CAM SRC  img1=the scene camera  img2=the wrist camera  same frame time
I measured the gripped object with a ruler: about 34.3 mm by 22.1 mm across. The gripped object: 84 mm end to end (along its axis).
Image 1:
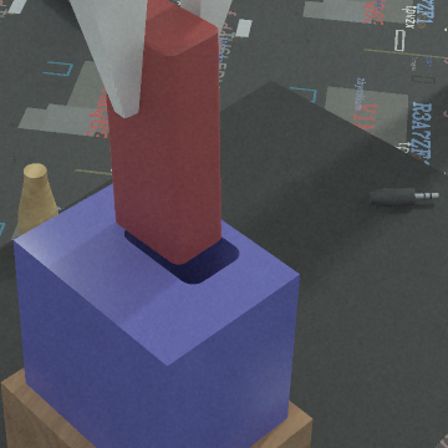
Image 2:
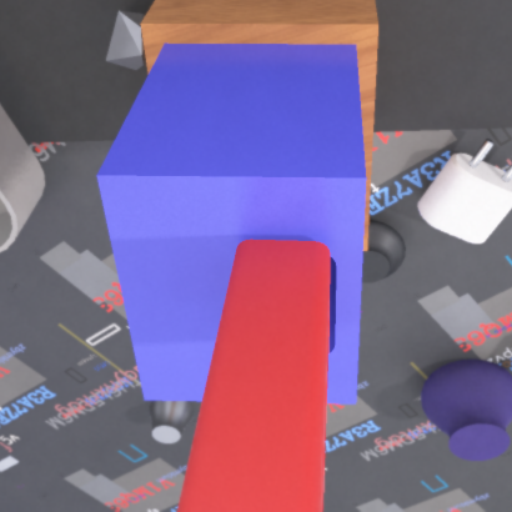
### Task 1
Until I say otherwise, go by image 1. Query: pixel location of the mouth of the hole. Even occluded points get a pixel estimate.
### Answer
[181, 243]
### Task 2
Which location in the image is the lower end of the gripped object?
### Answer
[168, 229]
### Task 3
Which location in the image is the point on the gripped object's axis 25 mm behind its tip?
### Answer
[165, 172]
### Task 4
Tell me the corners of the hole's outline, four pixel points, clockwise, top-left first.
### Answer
[118, 232], [171, 201], [245, 253], [192, 288]
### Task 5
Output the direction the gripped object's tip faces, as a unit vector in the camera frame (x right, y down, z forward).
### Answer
[0.02, 0.82, 0.57]
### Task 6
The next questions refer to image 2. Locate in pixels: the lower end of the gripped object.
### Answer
[284, 293]
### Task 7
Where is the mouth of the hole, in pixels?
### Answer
[286, 306]
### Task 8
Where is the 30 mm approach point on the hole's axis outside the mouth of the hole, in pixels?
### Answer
[278, 409]
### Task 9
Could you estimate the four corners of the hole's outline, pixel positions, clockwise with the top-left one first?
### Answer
[231, 250], [336, 251], [335, 357], [241, 355]
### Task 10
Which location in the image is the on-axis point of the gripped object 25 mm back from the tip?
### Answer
[274, 375]
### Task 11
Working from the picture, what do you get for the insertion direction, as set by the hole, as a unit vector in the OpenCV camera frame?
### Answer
[0.02, -0.53, 0.85]
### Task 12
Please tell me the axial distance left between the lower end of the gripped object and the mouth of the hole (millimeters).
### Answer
2.0 mm
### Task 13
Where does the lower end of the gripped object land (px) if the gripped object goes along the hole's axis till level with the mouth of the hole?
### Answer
[285, 287]
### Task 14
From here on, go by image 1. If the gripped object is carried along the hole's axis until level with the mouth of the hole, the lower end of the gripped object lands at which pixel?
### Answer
[168, 233]
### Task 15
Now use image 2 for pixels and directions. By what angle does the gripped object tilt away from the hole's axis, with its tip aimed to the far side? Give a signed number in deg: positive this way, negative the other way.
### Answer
+2
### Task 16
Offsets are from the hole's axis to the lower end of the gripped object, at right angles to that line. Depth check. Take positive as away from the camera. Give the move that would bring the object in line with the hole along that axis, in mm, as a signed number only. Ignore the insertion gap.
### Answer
+6.6
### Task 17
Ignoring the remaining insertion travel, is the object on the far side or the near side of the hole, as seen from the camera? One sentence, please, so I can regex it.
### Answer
It is on the near side.
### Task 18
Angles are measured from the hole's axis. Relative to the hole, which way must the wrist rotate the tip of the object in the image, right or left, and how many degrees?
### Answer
Left, 2 degrees
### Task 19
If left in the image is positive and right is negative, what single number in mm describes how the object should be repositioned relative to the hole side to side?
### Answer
-0.6 mm
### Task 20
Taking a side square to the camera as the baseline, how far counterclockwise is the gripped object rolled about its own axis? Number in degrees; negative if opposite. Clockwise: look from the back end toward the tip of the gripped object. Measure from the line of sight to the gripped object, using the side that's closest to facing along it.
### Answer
+7
